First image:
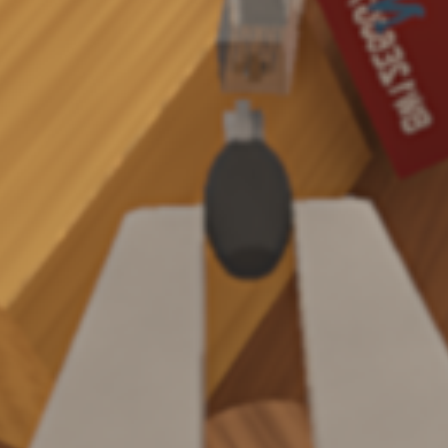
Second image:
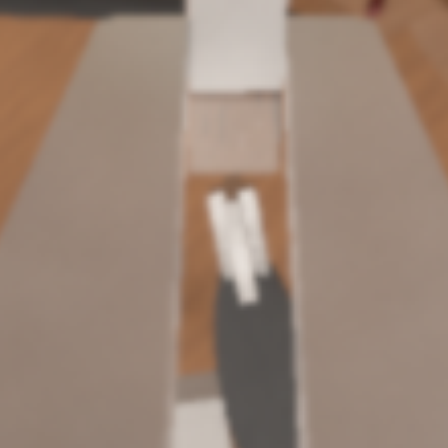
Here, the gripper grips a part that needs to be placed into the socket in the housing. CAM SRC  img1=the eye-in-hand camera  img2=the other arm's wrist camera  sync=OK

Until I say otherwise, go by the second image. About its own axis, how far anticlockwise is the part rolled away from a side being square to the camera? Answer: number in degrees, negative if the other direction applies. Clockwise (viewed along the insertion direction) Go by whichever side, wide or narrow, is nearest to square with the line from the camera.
8
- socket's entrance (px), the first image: (252, 67)
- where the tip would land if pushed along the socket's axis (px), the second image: (232, 134)
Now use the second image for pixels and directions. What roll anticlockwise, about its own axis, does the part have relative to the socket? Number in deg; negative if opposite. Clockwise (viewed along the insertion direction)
2
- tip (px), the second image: (231, 187)
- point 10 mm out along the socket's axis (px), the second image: (230, 212)
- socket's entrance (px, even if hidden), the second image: (232, 134)
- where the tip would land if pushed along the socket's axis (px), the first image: (252, 67)
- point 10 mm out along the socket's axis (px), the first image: (239, 141)
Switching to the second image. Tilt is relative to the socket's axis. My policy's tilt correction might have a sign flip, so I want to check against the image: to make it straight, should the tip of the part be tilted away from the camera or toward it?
The tip should be tilted toward the camera.
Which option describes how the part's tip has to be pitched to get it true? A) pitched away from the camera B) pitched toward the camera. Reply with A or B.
B
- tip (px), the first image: (244, 116)
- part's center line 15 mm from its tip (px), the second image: (261, 348)
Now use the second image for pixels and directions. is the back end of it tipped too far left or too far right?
right
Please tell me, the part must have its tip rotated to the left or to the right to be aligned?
To the right.
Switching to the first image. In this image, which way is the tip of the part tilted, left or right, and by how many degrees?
Left, 5 degrees
